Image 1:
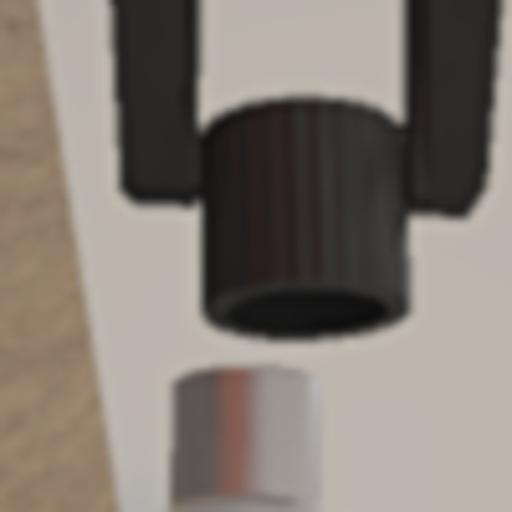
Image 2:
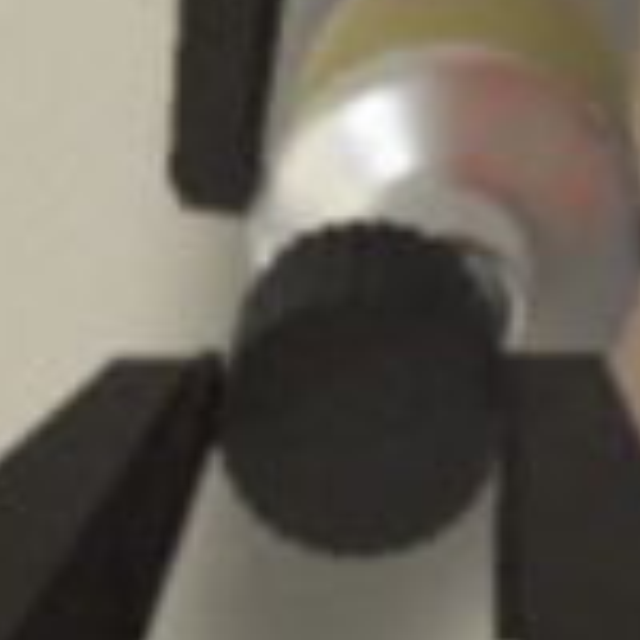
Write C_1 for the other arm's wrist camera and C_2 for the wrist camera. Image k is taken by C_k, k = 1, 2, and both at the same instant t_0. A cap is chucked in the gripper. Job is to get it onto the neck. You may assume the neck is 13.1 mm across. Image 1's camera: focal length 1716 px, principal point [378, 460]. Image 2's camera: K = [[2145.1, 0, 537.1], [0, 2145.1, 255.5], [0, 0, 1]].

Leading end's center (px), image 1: [307, 313]
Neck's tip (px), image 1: [248, 384]
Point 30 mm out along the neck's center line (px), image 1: [251, 61]
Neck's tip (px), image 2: [441, 315]
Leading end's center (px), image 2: [366, 339]
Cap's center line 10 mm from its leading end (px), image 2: [361, 393]
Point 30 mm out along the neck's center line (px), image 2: [422, 488]
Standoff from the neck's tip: 6.4 mm
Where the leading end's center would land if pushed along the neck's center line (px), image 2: [373, 308]
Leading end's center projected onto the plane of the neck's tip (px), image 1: [307, 384]

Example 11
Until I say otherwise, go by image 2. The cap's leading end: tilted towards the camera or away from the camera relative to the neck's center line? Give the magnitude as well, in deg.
1° away
